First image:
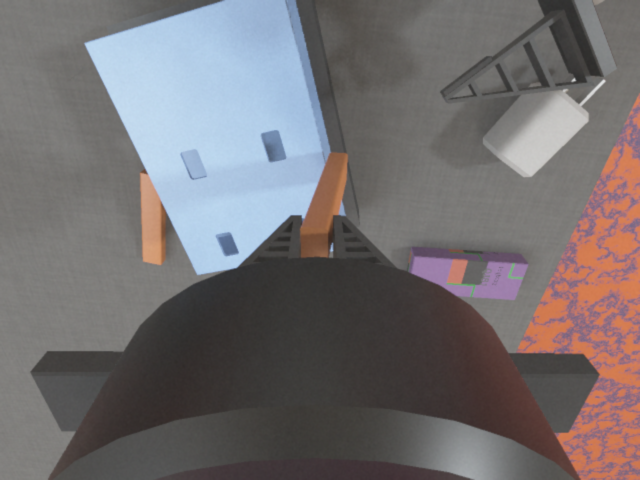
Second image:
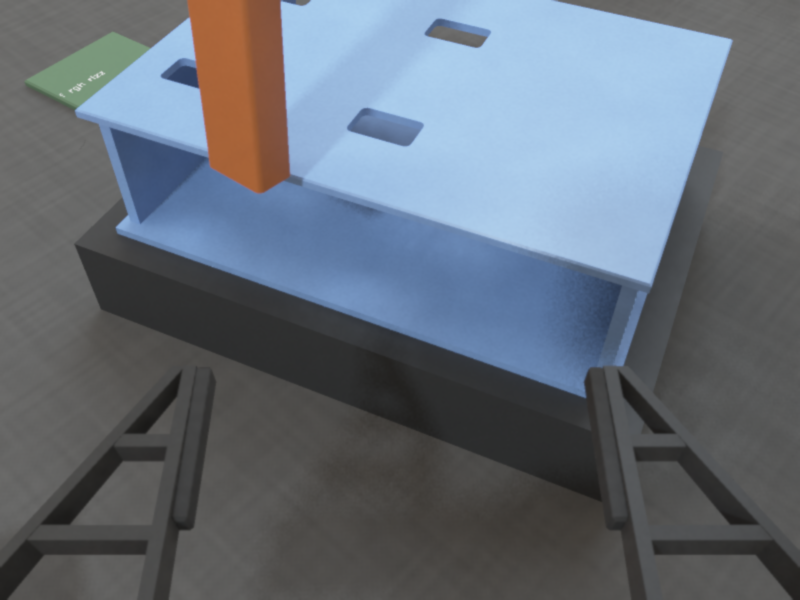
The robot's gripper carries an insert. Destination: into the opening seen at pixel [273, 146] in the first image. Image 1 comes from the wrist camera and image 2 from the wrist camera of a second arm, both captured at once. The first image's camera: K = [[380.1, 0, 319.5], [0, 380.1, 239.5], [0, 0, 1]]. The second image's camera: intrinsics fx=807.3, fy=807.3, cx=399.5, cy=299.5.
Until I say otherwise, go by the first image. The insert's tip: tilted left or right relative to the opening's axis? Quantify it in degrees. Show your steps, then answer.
Tip at (337, 167)
50 mm back along its center line: (323, 214)
If it were straight, that would be at (335, 212)
The difference has a component of 10.5 px left
At about 2.64 px/mm, that's 10.5 / 2.64 = 4.0 mm
Its rear end leans asin(4.0 / 50) = 5° that way, so its tip points right
Answer: Right, 5 degrees
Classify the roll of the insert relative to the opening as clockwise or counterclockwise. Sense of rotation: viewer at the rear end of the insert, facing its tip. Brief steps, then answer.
Across its tip, its midline runs from (328, 166) to (346, 167)
Matched to the opening, that would run from (328, 169) to (346, 165)
So it's rolled about 14° clockwise
Answer: Clockwise
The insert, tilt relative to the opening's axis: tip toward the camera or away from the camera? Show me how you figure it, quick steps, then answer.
Tip at (337, 167)
50 mm back along its center line: (323, 214)
If it were straight, that would be at (335, 212)
The difference has a component of 4.9 px away from the camera
At about 2.4 px/mm, that's 4.9 / 2.4 = 2.0 mm
Its rear end leans asin(2.0 / 50) = 2° that way, so its tip points toward the camera
Answer: Toward
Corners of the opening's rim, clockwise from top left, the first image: (259, 133), (278, 129), (287, 159), (269, 163)
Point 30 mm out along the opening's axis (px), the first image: (262, 167)
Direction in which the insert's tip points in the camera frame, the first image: [0.14, -0.51, 0.84]
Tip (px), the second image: (250, 170)
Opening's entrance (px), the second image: (385, 126)
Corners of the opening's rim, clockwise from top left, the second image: (363, 106), (426, 123), (408, 148), (344, 129)
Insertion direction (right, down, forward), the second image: [-0.01, 0.67, 0.74]
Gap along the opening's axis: 3.8 mm
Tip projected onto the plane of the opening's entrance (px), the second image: (252, 185)
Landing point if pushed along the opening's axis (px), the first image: (337, 164)
